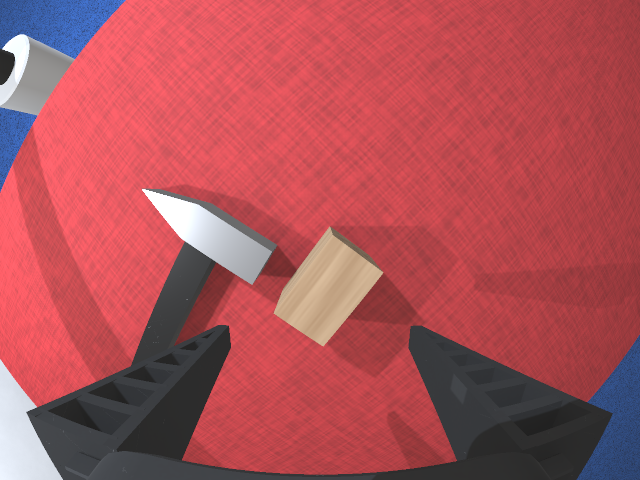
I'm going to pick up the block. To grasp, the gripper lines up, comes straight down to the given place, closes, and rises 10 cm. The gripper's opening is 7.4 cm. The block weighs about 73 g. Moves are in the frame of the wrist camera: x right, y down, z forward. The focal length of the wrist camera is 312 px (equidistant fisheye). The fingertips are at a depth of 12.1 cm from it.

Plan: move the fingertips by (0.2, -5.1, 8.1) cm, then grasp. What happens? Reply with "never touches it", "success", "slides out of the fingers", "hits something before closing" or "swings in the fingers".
slides out of the fingers

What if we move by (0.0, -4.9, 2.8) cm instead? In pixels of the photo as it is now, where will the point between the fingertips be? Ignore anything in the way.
(319, 221)

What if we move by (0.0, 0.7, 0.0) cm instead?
(319, 355)

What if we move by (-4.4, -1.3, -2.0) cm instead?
(193, 315)

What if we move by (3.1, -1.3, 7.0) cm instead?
(369, 282)

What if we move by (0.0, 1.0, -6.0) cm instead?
(319, 454)

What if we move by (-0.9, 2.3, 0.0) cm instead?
(297, 389)

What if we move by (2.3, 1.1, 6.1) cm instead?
(358, 325)

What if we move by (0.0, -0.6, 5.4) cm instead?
(319, 298)
